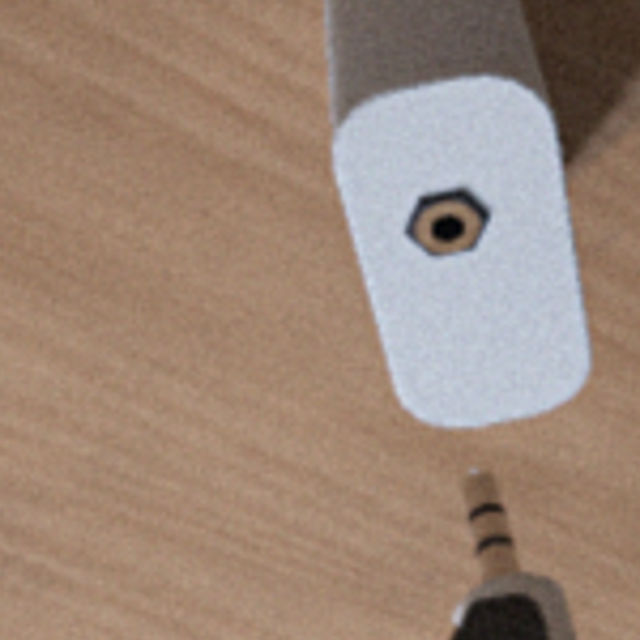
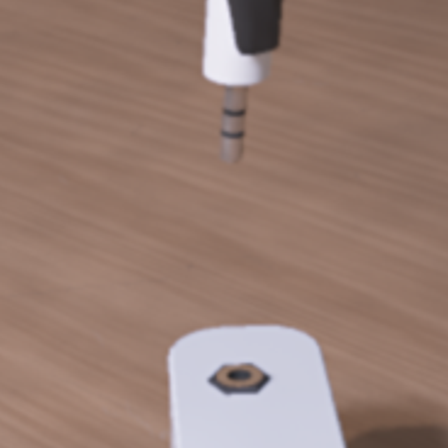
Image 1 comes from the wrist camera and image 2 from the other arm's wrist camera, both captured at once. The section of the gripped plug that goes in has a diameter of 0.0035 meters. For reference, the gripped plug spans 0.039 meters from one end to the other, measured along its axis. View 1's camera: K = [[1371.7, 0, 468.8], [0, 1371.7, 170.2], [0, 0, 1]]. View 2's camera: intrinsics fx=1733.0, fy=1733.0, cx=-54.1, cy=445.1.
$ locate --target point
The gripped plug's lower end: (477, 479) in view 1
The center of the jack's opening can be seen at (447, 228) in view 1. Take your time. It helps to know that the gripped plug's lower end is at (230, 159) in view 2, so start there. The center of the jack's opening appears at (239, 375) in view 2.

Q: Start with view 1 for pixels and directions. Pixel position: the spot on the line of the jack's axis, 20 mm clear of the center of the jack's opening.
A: (468, 348)
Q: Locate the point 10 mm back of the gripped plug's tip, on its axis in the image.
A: (500, 568)
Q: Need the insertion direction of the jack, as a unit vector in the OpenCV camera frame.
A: [-0.12, -0.59, 0.80]
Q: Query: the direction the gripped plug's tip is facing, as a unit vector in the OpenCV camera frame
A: [-0.19, -0.61, 0.77]
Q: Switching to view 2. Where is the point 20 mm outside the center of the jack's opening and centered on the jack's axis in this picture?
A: (238, 263)
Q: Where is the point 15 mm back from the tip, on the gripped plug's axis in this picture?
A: (237, 65)
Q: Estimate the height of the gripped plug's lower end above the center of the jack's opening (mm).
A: 37.3 mm
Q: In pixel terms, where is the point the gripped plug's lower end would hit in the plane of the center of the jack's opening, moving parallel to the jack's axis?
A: (231, 375)
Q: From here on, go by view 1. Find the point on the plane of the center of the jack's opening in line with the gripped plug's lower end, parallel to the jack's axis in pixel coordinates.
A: (437, 230)
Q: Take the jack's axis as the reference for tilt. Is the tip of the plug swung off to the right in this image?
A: No.
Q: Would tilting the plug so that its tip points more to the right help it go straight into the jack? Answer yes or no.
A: yes
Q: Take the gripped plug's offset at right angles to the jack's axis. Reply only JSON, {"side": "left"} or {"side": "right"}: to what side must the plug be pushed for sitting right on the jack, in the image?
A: {"side": "right"}
